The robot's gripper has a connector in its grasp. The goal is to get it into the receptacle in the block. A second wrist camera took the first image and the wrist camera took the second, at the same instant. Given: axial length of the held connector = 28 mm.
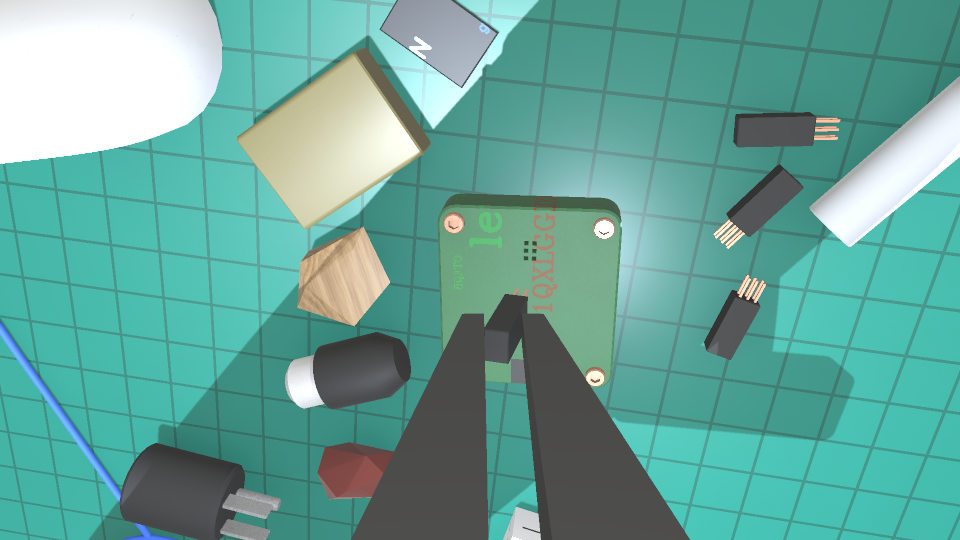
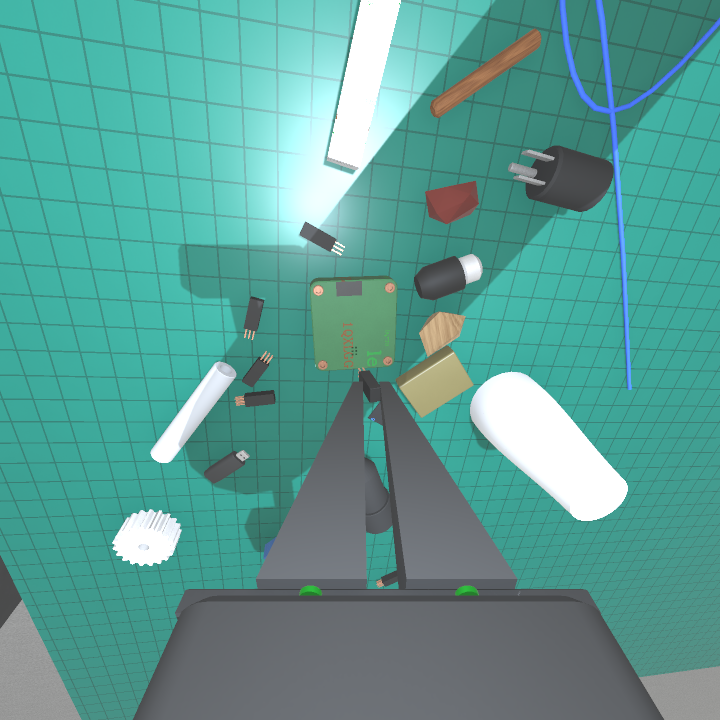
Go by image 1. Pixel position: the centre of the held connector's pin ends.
(522, 299)

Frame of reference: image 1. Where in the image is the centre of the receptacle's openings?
(530, 250)

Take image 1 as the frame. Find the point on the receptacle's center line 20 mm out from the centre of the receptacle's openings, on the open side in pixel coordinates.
(525, 276)

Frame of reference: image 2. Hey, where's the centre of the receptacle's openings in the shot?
(354, 351)

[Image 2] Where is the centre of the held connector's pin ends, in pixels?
(360, 371)

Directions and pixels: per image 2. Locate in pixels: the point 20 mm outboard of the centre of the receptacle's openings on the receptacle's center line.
(357, 363)

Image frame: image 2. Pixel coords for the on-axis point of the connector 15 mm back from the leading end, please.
(368, 383)

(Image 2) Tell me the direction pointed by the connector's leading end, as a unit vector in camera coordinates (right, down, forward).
[-0.27, -0.41, 0.87]

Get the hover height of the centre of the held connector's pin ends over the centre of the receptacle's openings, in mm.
34.1

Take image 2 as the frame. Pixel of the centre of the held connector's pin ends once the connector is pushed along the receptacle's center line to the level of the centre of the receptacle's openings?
(354, 350)

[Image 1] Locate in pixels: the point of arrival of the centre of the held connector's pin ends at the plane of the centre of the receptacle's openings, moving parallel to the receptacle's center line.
(530, 252)

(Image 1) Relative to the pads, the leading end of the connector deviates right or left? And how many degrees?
16° right

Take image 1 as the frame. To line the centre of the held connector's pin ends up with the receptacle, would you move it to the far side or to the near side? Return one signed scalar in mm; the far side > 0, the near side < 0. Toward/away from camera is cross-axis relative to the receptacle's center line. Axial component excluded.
-0.6

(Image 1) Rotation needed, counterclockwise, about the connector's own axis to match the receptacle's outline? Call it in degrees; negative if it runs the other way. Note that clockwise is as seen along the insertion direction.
1
